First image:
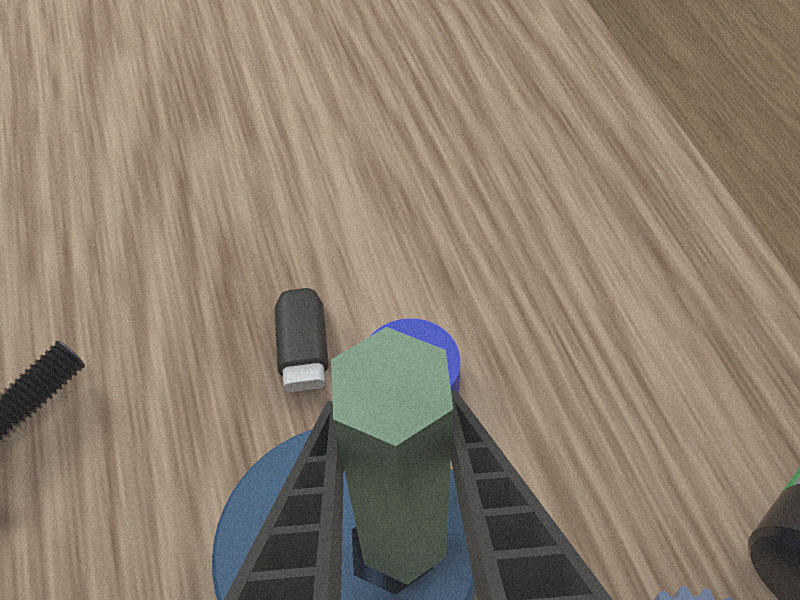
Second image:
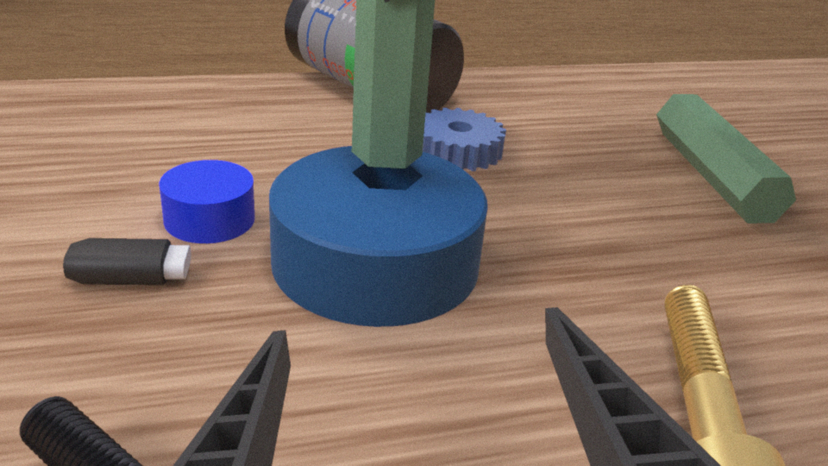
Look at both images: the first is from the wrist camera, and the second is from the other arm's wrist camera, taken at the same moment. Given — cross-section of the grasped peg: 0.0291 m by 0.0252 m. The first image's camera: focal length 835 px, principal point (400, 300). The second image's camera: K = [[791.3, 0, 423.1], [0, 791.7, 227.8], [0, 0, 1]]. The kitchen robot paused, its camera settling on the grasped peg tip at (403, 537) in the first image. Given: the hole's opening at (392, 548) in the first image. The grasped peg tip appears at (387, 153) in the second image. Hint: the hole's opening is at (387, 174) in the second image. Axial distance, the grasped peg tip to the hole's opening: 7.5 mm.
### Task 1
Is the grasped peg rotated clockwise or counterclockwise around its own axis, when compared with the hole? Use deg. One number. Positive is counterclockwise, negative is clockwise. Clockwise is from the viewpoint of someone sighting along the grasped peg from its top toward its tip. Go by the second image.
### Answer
0
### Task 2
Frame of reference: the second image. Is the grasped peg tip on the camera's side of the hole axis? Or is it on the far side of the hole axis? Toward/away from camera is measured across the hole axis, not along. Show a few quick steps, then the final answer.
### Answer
The second image: tip at (387, 153), hole at (387, 174)
The first image: tip at (403, 537), hole at (392, 548)
Let g be the gap along the axis, d the offset away from the second image's camera, and s the offset to the right in the second image
s ≈ -0.7 mm
In the second image it looks 8.5 mm out along the axis: 0.88 g + 0.47 d = 8.5
In the first image it looks 3.9 mm across the axis (right is positive): 0.99 d - 0.11 s = 3.9
Solving: g = 7.6 mm, d = 3.9 mm
Answer: Far side
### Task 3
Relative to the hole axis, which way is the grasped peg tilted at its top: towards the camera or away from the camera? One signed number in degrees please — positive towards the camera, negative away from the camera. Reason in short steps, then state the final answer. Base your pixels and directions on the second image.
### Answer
If it were straight, the grasped peg would be seen about 63° from end-on
It's seen about 64° from end-on
Its top leans 64 - 63 = 1° away from the camera, so its tip points towards the camera
Answer: -1
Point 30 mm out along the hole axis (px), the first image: (386, 514)
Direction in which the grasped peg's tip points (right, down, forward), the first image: [0.03, 0.57, 0.82]
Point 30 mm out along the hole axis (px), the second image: (391, 106)
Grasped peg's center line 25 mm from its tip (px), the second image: (390, 96)
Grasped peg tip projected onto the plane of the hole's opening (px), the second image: (386, 169)
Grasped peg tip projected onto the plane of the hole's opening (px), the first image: (404, 545)
